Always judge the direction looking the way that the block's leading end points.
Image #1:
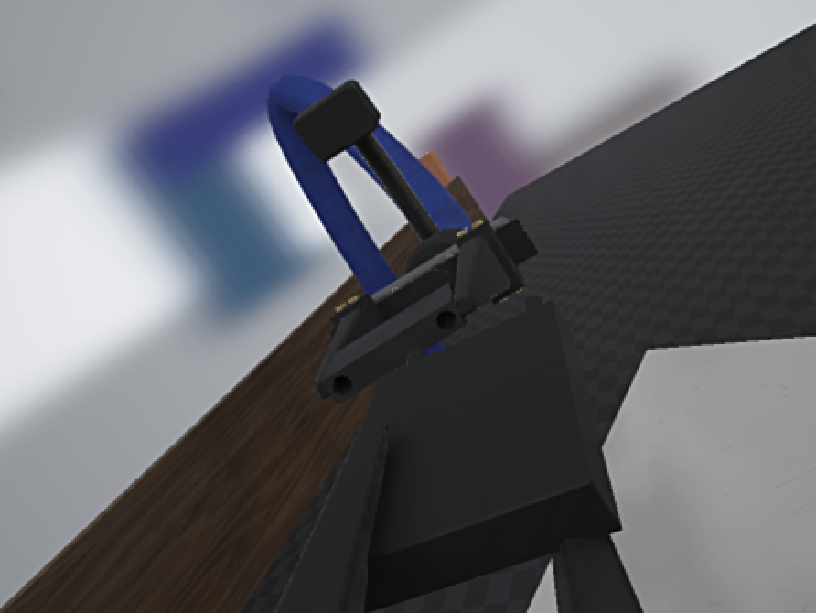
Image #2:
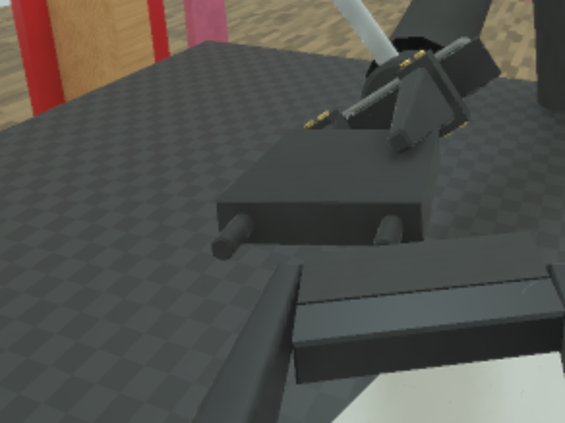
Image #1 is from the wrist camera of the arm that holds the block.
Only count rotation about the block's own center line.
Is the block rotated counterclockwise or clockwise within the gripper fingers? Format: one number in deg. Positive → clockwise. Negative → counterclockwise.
-30
